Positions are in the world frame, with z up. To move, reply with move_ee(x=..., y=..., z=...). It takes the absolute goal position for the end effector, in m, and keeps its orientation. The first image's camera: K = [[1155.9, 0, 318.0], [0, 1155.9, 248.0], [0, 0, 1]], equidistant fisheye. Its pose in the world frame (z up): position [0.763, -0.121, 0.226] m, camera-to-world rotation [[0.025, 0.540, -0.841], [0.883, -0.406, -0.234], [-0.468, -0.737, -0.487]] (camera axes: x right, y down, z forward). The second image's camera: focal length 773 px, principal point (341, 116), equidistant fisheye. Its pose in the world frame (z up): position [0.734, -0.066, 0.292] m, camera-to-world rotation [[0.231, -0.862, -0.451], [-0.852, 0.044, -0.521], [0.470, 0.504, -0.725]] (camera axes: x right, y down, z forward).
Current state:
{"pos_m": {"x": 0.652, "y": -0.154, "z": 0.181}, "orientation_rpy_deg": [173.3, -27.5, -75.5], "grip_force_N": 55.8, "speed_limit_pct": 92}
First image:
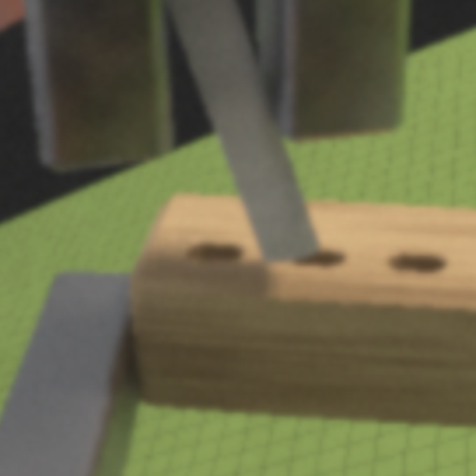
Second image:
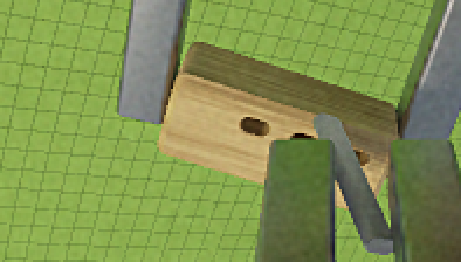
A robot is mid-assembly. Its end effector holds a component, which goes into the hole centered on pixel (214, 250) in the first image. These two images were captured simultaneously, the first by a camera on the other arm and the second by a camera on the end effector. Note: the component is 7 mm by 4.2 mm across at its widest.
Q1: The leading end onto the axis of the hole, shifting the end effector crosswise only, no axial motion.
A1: move_ee(x=0.639, y=-0.163, z=0.185)
